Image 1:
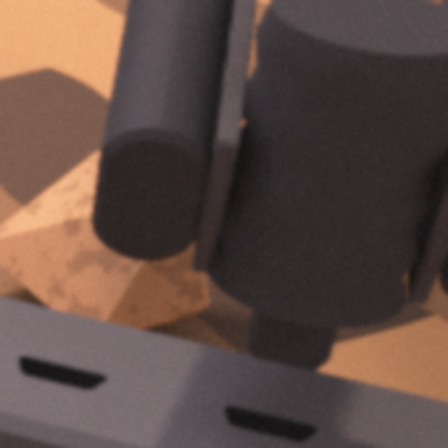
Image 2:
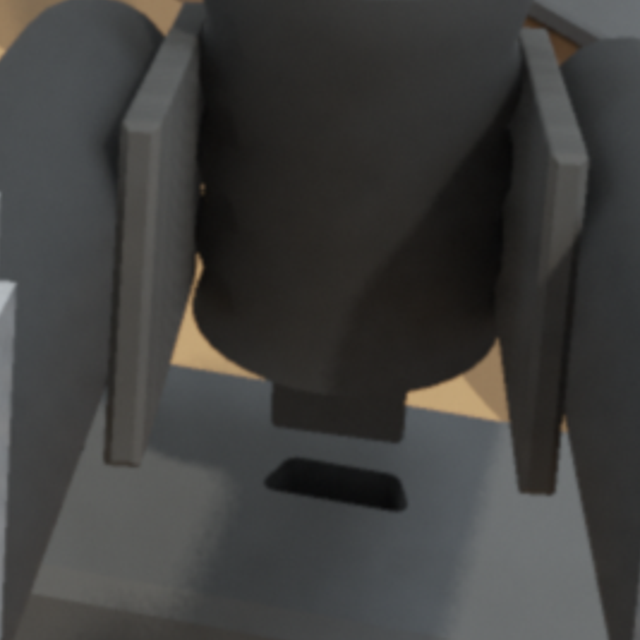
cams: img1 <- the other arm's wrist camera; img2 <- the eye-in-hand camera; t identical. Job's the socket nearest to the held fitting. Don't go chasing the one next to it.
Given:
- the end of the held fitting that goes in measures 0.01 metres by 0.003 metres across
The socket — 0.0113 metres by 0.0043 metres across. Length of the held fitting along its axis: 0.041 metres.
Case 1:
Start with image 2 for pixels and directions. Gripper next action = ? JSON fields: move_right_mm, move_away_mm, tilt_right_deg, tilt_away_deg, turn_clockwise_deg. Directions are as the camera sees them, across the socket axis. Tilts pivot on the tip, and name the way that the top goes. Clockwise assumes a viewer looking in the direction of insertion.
{"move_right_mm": 0.3, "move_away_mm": 2.3, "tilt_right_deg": 1, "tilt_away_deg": 0, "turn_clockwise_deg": 2}
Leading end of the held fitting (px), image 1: (285, 358)
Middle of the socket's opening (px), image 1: (268, 424)
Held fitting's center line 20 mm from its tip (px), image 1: (324, 204)
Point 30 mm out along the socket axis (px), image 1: (322, 196)
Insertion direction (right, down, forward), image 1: [-0.06, 0.78, 0.63]
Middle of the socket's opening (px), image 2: (339, 483)
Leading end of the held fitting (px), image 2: (339, 423)
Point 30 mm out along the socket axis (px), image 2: (364, 160)
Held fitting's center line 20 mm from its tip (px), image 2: (352, 202)
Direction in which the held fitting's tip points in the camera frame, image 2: [-0.07, 0.85, 0.52]
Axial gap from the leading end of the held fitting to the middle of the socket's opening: 8.0 mm
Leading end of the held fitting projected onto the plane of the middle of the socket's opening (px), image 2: (333, 503)
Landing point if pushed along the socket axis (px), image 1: (271, 414)
